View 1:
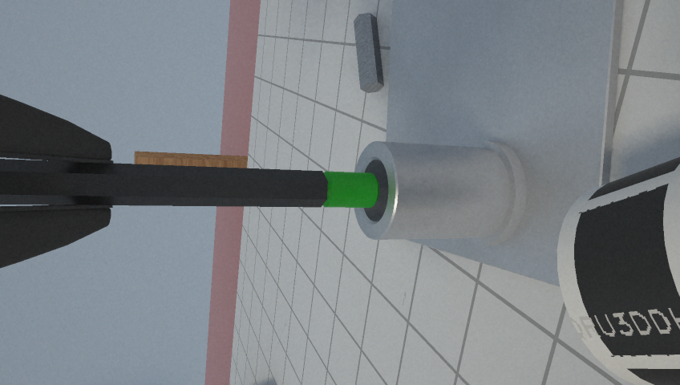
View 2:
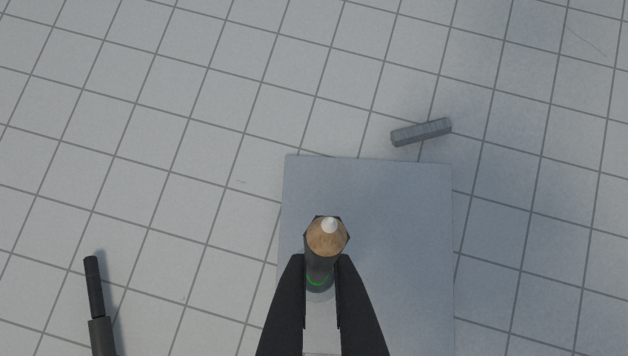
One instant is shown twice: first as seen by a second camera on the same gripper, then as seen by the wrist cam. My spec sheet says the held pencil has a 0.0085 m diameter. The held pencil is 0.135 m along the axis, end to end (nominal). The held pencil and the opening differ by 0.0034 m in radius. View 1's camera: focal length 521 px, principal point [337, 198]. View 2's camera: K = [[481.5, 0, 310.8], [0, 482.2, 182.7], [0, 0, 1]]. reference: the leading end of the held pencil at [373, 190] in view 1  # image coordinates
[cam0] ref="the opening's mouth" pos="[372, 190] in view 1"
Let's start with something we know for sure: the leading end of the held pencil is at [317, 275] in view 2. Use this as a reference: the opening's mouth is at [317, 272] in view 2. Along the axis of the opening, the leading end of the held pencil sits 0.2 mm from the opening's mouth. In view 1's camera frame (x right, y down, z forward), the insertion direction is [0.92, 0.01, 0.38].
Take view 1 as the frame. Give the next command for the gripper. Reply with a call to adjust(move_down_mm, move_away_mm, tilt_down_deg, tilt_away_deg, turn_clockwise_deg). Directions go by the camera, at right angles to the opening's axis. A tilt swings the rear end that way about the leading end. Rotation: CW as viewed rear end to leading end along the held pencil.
adjust(0.0, 1.0, 0, 0, 0)
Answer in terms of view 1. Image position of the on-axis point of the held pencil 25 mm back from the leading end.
[273, 188]
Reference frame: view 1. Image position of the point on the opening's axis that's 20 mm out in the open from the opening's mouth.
[294, 188]
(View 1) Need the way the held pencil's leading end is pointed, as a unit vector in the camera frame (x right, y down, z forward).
[0.92, 0.02, 0.38]
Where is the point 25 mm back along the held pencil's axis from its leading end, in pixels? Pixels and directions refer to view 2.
[318, 271]
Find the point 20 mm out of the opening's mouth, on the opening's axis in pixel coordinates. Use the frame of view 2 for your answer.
[317, 269]
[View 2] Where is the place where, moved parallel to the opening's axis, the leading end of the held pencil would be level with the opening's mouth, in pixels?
[317, 275]
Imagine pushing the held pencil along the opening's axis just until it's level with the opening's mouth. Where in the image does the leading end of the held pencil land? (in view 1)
[374, 190]
